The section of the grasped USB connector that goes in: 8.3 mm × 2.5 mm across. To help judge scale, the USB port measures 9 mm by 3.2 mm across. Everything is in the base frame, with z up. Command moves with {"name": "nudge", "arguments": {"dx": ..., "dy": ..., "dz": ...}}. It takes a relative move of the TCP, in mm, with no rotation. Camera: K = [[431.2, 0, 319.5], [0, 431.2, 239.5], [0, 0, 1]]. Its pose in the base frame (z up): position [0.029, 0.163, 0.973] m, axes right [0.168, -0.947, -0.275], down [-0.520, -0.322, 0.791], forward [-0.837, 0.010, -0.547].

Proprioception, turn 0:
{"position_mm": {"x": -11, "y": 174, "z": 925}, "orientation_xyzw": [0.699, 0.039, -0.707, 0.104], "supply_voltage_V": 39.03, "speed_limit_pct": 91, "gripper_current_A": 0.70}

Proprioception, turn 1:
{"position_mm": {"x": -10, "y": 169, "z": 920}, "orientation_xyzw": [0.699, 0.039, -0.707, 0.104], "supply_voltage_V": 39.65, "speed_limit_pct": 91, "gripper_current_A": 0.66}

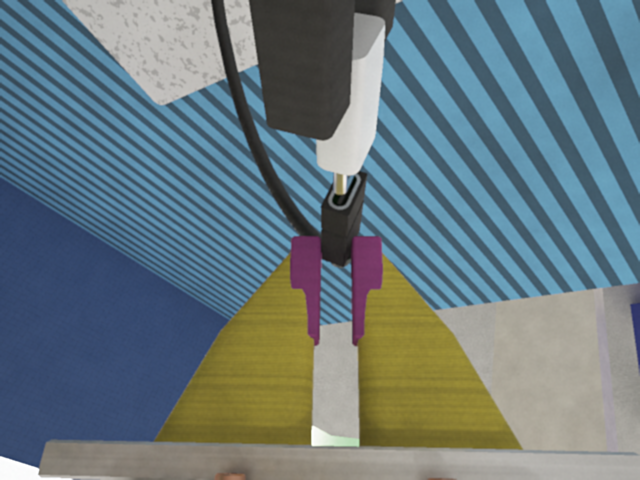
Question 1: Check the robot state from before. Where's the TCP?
{"x": -10, "y": 169, "z": 920}
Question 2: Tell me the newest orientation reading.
[0.699, 0.039, -0.707, 0.104]
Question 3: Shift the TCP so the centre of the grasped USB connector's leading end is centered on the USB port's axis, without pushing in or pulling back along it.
{"name": "nudge", "arguments": {"dx": 0, "dy": 1, "dz": -5}}
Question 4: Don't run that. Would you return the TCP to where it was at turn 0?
{"name": "nudge", "arguments": {"dx": -1, "dy": 5, "dz": 5}}
